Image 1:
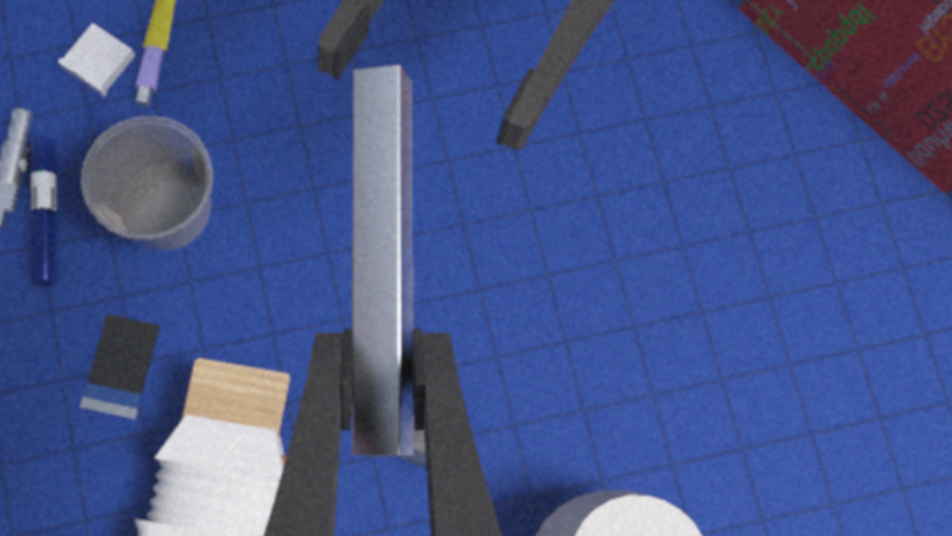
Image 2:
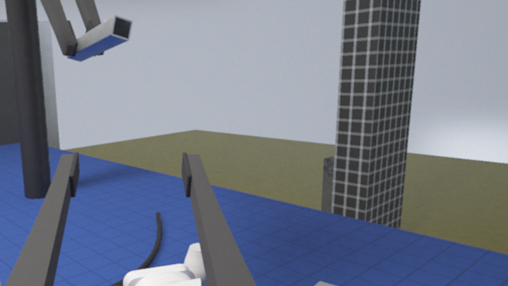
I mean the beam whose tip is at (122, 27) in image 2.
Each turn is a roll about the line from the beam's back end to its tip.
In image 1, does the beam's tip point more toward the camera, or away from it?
Away

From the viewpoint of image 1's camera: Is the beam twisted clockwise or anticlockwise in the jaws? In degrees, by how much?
16 degrees anticlockwise

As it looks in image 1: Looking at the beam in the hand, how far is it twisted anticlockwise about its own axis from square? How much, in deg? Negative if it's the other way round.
16

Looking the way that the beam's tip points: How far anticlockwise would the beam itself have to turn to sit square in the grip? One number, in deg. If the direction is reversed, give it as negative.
-16
